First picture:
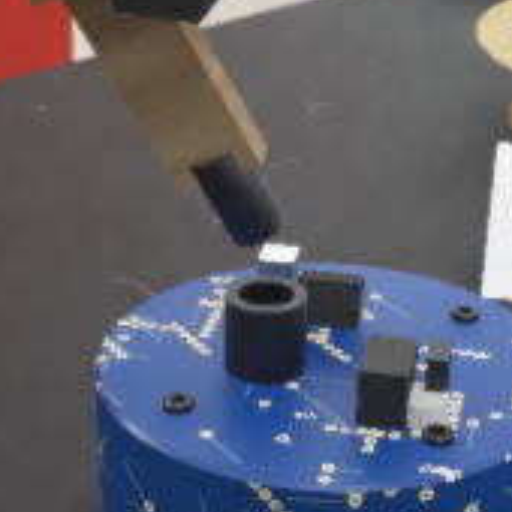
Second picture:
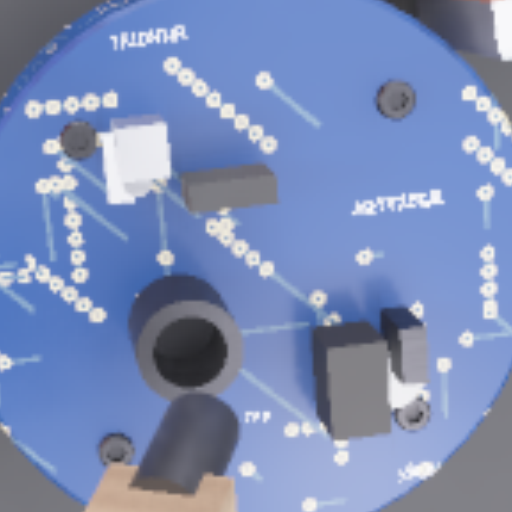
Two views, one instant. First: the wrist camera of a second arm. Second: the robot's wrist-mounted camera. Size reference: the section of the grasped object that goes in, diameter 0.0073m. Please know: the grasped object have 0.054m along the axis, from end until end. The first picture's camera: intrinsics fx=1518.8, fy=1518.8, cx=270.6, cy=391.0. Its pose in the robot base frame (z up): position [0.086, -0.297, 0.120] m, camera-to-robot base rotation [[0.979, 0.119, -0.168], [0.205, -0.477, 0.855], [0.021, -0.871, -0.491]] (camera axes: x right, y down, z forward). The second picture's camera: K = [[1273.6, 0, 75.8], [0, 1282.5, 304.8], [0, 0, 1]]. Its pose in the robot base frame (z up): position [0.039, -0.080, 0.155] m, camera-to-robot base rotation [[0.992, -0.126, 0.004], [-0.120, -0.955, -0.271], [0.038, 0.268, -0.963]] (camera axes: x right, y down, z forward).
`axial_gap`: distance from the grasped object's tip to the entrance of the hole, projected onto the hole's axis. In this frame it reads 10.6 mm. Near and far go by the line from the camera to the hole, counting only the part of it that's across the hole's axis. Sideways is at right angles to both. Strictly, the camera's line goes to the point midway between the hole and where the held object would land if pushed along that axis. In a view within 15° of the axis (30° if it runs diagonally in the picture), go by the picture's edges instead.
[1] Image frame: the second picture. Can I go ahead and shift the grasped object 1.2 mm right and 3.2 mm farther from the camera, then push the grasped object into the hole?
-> No. That move goes the wrong way. Swing the grasped object's tail end 28° right and 9° closer to the camera, pivoting on its tip. Shift the grasped object 1.2 mm right and 3.2 mm closer to the camera. Then slide it straight in.

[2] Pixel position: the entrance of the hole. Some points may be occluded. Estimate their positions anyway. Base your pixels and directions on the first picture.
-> (266, 293)

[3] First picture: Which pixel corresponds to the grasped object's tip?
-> (259, 228)

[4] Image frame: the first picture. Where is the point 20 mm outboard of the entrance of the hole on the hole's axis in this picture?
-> (269, 148)

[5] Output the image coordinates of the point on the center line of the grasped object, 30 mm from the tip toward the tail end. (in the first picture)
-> (142, 31)

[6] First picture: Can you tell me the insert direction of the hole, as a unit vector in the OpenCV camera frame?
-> [-0.02, 0.87, 0.49]

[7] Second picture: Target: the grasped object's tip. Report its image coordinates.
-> (203, 422)

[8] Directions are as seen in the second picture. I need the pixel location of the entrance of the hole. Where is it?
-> (190, 352)

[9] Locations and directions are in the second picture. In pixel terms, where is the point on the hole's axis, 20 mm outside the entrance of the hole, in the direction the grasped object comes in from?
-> (219, 424)

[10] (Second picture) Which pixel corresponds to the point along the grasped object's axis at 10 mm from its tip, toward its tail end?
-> (172, 490)

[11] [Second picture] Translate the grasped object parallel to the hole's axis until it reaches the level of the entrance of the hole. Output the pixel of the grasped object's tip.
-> (189, 385)

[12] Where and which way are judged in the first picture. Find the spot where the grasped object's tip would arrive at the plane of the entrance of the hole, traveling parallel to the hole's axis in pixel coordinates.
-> (258, 304)

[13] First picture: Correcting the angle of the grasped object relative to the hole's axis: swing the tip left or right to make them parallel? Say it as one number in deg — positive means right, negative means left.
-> -28
